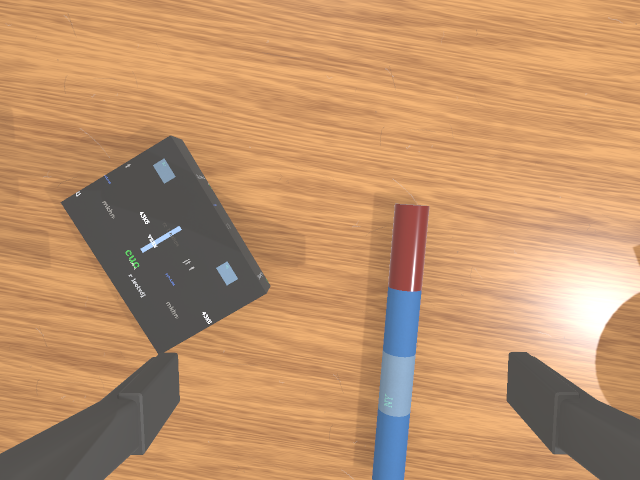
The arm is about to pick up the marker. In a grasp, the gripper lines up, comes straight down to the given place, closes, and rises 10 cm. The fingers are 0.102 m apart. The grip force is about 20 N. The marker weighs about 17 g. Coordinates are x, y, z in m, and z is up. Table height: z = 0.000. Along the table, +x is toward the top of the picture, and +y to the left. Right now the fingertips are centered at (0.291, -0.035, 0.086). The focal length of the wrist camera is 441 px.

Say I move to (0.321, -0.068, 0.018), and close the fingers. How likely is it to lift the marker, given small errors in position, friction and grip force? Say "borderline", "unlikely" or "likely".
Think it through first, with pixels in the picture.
Open fingertips: (298, 251) and (522, 251)
Their height above the table: 0.018 m
Way in: clear.
Between the pads: nothing. They close 0.002 m short of it.
Answer: unlikely
